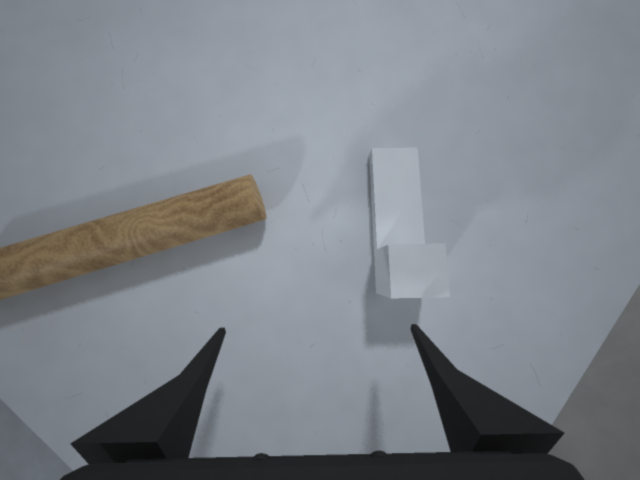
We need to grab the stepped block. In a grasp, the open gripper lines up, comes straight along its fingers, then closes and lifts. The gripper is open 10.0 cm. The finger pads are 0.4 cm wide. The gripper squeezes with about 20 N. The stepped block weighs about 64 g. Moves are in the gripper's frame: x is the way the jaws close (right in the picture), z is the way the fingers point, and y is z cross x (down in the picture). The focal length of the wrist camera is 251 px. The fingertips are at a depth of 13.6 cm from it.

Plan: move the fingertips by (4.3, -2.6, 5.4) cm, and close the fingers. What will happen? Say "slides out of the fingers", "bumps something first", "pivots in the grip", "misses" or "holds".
holds

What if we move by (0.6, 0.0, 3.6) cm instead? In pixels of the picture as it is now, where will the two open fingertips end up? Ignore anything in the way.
(252, 287) and (402, 285)

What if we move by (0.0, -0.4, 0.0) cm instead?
(223, 324) and (412, 321)

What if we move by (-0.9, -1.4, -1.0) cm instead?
(195, 324) and (404, 320)

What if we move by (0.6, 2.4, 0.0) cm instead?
(243, 359) and (414, 356)
